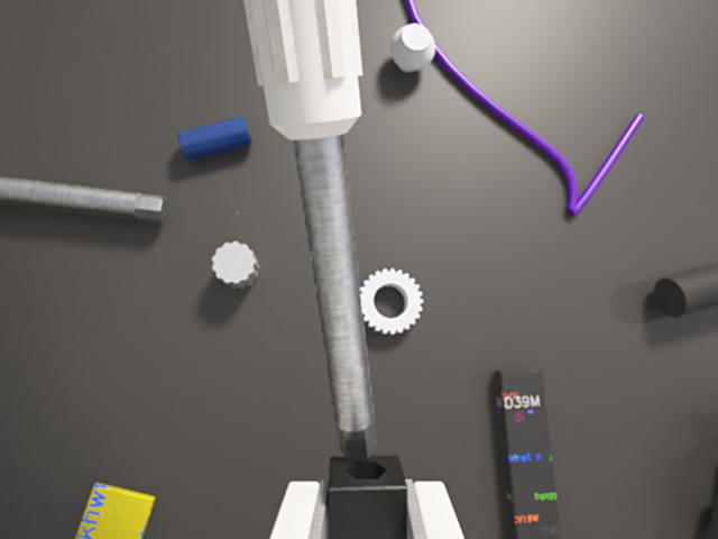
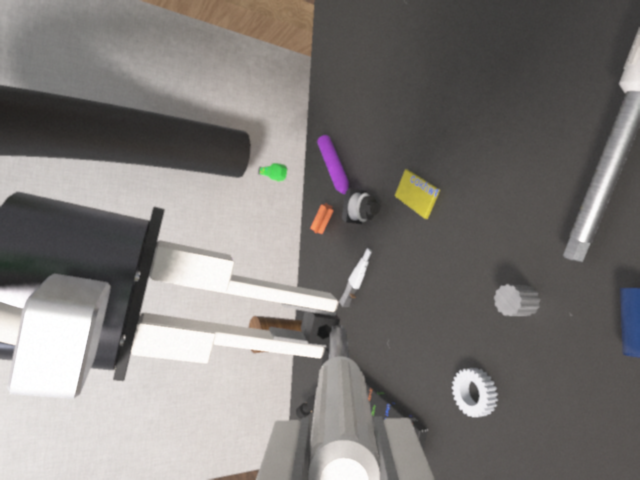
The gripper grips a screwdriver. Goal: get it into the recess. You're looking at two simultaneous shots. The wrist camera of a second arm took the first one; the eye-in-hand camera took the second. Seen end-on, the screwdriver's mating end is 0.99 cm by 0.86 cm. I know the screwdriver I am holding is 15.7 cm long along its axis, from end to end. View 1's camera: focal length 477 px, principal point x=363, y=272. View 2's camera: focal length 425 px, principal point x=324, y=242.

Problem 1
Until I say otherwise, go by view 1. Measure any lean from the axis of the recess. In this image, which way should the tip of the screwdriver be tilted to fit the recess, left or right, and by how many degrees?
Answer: Left, 5.9 degrees

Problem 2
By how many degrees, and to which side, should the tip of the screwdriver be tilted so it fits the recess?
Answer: 5.9° to the left

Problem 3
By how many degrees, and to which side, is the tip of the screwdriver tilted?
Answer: 5.9° to the right

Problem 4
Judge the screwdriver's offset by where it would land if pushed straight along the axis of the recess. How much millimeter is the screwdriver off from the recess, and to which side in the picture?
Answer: 2 mm to the left

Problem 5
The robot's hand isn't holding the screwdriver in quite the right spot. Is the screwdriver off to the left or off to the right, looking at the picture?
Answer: It's off to the left.

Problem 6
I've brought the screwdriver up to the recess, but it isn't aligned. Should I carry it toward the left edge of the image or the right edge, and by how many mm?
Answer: The right edge, 2 mm

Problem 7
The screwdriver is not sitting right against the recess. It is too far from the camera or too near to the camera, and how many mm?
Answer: Too far from the camera, by 8 mm.

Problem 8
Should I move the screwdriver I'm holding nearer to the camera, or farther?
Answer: I should move it nearer.

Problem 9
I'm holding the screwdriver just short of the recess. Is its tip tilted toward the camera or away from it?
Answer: Away from the camera.

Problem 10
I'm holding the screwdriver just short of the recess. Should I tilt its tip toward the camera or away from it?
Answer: Toward the camera.
